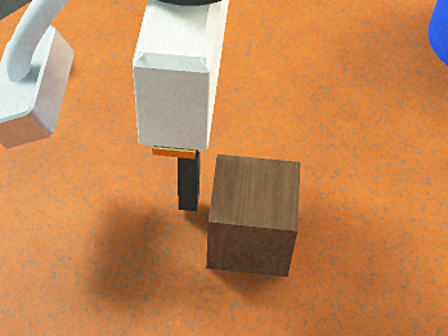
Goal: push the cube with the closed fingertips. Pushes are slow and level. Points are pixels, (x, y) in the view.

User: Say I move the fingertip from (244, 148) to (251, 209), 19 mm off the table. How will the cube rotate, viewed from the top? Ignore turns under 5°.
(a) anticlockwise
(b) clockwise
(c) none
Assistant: c
